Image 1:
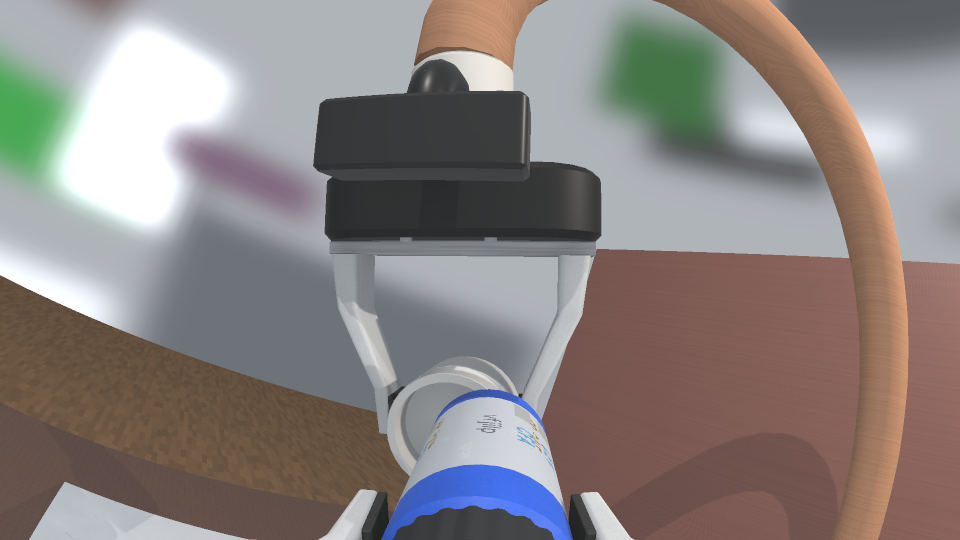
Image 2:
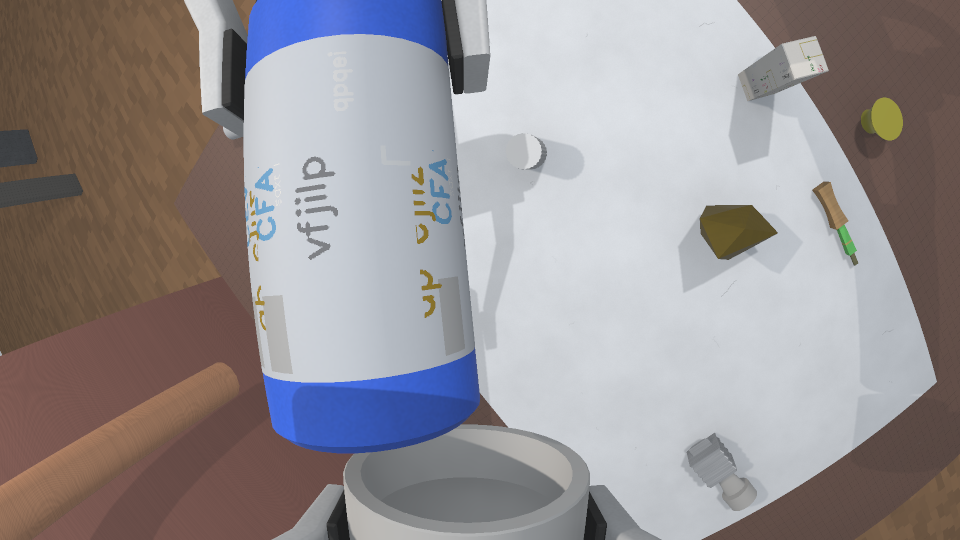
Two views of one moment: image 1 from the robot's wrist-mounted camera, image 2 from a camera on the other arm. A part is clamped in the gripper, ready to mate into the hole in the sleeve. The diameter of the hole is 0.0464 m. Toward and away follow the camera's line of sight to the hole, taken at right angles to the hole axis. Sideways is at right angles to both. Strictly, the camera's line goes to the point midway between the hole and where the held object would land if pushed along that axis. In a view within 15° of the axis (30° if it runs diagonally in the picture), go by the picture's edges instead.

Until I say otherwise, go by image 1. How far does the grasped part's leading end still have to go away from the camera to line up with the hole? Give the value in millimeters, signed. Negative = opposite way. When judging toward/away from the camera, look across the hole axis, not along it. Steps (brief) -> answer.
Image 1: leading end at (488, 442), hole at (447, 436)
Image 2: leading end at (376, 416), hole at (466, 466)
Let g be the gap along the axis, d the offset away from image 1's camera, and s the offset to the right in image 1
s ≈ 15.4 mm
In image 1 it looks -6.6 mm out along the axis: 0.39 g + 0.91 d - 0.09 s = -6.6
In image 2 it looks 10.0 mm out along the axis: 0.9 g + 0.4 d + 0.19 s = 10.0
Solving: g = 12.9 mm, d = -11.2 mm
Final answer: 11.2
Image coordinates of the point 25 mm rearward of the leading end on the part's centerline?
(486, 469)
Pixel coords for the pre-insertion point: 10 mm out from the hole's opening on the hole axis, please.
(442, 444)
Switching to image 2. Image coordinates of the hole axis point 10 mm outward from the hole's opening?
(466, 425)
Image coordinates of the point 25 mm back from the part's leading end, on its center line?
(361, 297)
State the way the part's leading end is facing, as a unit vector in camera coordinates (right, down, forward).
[0.10, 1.00, 0.02]
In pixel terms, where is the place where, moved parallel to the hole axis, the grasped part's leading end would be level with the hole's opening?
(379, 470)
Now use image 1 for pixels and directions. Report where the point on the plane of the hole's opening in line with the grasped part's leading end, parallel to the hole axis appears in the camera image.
(492, 431)
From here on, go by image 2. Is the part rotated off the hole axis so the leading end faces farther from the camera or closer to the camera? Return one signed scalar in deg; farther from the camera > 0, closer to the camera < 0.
-2
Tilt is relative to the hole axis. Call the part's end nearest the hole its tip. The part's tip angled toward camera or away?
toward
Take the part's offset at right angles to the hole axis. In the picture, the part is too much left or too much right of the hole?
Too much left
